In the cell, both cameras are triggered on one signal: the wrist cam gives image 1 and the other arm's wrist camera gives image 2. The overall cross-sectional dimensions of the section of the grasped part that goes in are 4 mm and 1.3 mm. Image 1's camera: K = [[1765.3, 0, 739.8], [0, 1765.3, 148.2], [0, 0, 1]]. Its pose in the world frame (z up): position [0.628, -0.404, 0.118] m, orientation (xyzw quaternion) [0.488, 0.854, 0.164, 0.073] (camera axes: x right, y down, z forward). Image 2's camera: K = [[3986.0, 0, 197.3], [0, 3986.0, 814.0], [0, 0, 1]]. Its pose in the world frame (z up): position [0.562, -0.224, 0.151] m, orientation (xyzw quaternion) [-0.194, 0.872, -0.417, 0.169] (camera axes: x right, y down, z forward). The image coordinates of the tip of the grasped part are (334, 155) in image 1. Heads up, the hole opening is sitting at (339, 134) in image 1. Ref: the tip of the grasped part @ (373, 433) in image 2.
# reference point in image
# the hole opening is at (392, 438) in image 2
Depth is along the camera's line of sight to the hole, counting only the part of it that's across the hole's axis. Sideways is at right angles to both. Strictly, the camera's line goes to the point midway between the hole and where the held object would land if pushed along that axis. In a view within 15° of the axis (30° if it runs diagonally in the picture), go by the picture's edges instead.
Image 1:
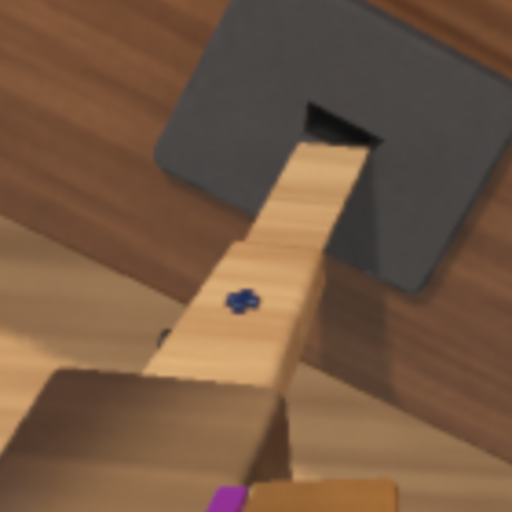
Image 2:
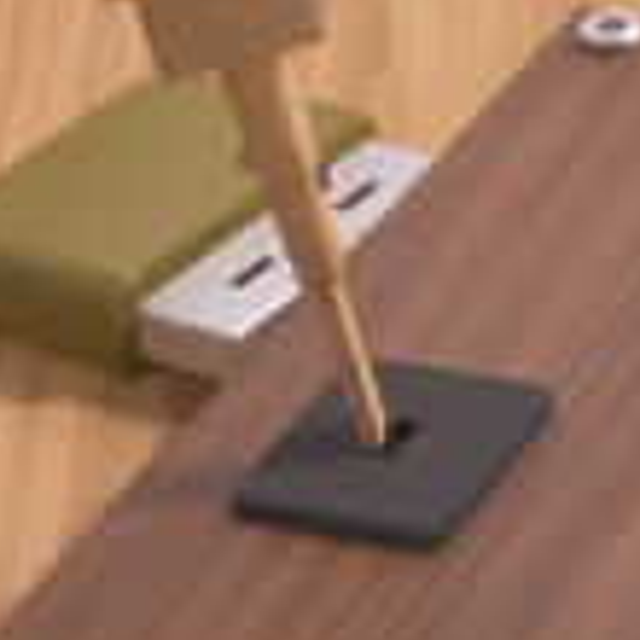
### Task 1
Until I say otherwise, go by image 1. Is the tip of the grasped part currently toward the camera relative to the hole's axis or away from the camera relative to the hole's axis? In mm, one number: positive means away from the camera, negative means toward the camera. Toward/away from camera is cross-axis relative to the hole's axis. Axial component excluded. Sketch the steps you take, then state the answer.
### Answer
Image 1: leading end at (334, 155), hole at (339, 134)
Image 2: leading end at (373, 433), hole at (392, 438)
Let g be the gap along the axis, d the offset away from image 1's camera, and s the offset to the right in image 1
s ≈ 0.3 mm
In image 1 it looks 1.1 mm out along the axis: 0.38 g + 0.92 d = 1.1
In image 2 it looks 0.5 mm out along the axis: 0.85 g + 0.25 d - 0.46 s = 0.5
Solving: g = 0.5 mm, d = 1.0 mm
=> 1.0
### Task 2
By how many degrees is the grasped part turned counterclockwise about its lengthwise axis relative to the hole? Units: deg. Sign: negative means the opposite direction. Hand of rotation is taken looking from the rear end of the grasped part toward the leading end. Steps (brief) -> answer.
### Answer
Across its leading end, its midline runs from (301, 151) to (368, 158)
Matched to the hole, that would run from (303, 139) to (365, 170)
So it's rolled about 27° counterclockwise
=> 27
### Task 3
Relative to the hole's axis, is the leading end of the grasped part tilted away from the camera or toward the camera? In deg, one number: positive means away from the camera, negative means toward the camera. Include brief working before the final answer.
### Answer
Leading end at (334, 155)
20 mm back along its center line: (224, 371)
If it were straight, that would be at (256, 310)
The difference has a component of 72.8 px away from the camera
At about 19.32 px/mm, that's 72.8 / 19.32 = 3.8 mm
Its rear end leans asin(3.8 / 20) = 11° that way, so its leading end points toward the camera
=> -11
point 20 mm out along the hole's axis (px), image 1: (261, 285)
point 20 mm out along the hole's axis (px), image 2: (356, 143)
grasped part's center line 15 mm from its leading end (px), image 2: (303, 212)
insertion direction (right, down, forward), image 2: [0.13, 0.79, 0.60]
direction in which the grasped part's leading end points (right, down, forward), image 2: [0.30, 0.81, 0.50]
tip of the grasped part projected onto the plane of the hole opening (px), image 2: (374, 438)
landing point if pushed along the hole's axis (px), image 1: (335, 152)
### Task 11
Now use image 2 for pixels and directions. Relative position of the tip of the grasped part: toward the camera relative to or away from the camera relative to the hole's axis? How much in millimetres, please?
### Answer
0.3 mm away
